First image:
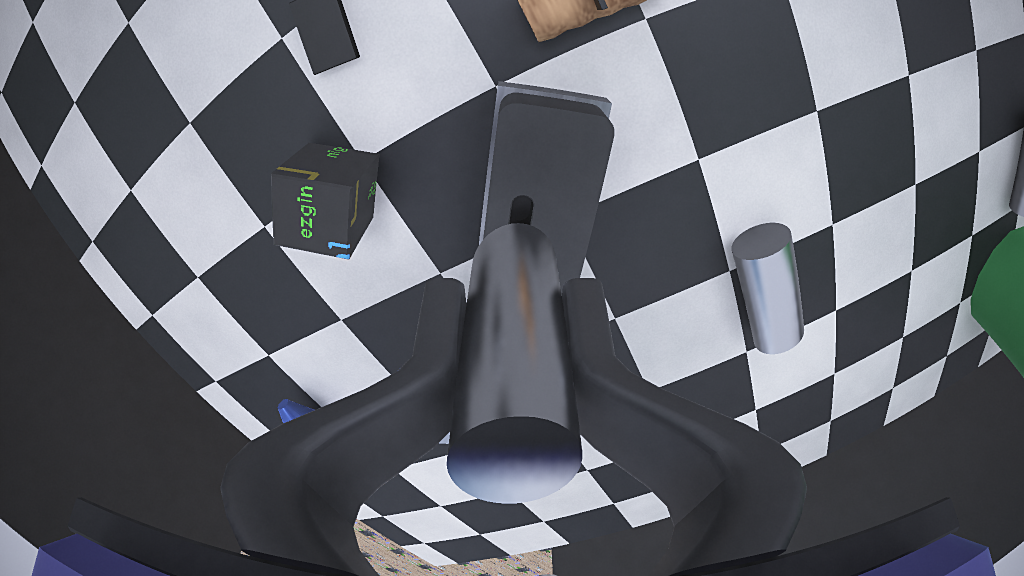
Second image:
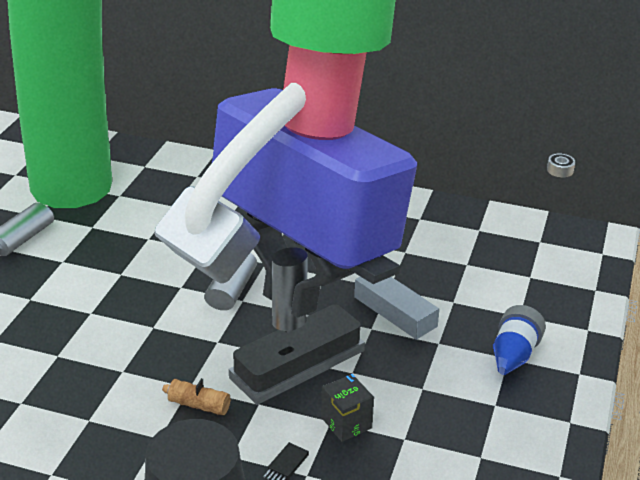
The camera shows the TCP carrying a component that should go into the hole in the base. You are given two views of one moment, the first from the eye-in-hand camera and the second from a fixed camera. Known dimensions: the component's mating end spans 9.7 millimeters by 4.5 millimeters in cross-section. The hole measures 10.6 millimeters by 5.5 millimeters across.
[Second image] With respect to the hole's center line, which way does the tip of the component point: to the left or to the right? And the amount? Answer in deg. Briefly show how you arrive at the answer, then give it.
Tip at (289, 330)
50 mm back along its center line: (289, 264)
If it were straight, that would be at (289, 264)
The difference has a component of 0.0 px to the right
At about 1.72 px/mm, that's 0.0 / 1.72 = 0.0 mm
Its tail end leans asin(0.0 / 50) = 0° that way
Answer: 0°
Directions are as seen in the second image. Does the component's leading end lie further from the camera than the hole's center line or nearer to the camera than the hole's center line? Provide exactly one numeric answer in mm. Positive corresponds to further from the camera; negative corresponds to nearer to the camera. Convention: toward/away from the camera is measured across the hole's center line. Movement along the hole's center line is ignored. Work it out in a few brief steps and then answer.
The second image: tip at (289, 330), hole at (286, 350)
The first image: tip at (513, 250), hole at (521, 215)
Let g be the gap along the axis, d the offset away from the second image's camera, and s the offset to the right in the second image
s ≈ 1.8 mm
In the second image it looks 12.2 mm out along the axis: 0.75 g + 0.66 d = 12.2
In the first image it looks -2.0 mm across the axis (right is positive): 0.7 d - 0.72 s = -2.0
Solving: g = 17.2 mm, d = -1.0 mm
Answer: -1.0
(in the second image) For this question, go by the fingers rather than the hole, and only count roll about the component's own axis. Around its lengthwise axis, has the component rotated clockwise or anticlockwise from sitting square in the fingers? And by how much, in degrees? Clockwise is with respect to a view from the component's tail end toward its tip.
Clockwise, 13°
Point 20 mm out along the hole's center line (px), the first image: (522, 255)
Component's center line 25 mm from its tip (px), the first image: (513, 321)
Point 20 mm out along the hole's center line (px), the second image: (286, 325)
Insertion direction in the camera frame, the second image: [-0.02, 0.82, 0.58]
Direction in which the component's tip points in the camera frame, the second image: [-0.02, 0.82, 0.58]
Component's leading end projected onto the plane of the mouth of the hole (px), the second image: (289, 351)
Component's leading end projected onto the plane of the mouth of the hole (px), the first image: (513, 217)
